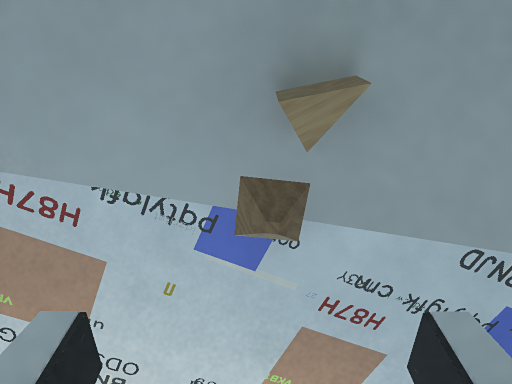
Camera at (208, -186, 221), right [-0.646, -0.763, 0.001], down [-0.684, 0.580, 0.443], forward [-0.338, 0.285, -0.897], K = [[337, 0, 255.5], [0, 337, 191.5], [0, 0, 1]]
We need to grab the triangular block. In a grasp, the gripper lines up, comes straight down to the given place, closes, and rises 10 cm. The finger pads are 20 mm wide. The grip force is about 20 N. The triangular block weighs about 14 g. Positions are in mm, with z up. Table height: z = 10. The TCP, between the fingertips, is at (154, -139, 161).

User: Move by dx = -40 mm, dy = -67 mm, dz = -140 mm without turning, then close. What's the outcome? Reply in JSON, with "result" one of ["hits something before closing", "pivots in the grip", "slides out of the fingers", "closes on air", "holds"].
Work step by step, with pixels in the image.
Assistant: Open fingertips: (314, 133) and (447, 133)
Their height above the table: 11 mm
Way in: a finger hits the triangular block at (319, 135).
Answer: {"result": "hits something before closing"}
